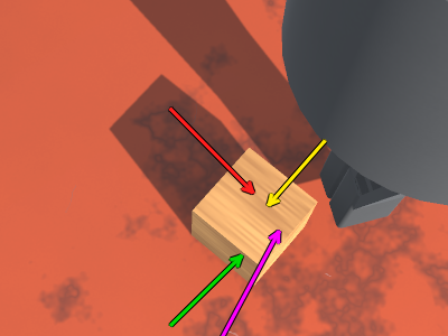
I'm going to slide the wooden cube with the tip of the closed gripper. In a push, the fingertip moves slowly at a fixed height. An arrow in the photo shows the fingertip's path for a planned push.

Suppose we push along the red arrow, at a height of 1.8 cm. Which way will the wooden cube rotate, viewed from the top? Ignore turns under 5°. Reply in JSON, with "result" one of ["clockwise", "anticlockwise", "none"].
{"result": "clockwise"}
